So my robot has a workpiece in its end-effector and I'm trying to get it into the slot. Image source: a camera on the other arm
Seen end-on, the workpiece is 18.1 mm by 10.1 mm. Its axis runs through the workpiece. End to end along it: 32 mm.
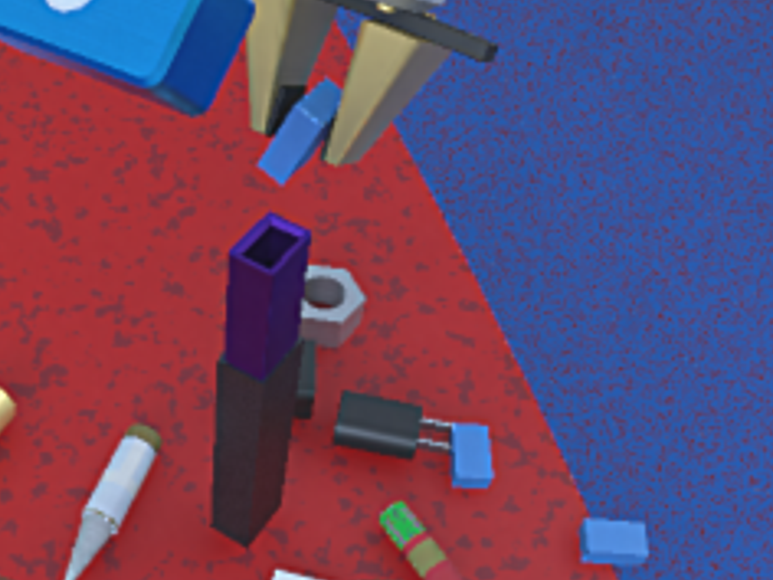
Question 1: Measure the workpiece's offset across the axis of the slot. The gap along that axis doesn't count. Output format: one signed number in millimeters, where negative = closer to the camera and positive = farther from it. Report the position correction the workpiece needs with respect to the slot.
-3.9
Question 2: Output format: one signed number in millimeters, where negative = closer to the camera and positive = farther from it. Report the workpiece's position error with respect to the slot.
3.9
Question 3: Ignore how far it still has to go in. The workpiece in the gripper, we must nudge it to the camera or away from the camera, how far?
To the camera, 3.9 mm.
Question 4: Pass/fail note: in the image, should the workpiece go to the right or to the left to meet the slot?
To the left
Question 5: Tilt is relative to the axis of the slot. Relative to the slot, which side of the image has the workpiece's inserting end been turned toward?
Left
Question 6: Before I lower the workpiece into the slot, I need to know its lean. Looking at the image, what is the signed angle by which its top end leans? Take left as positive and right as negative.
-19°
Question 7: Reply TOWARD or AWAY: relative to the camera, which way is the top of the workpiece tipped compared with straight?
TOWARD
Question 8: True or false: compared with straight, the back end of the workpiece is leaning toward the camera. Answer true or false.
true
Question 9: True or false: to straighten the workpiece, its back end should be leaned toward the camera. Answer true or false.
false
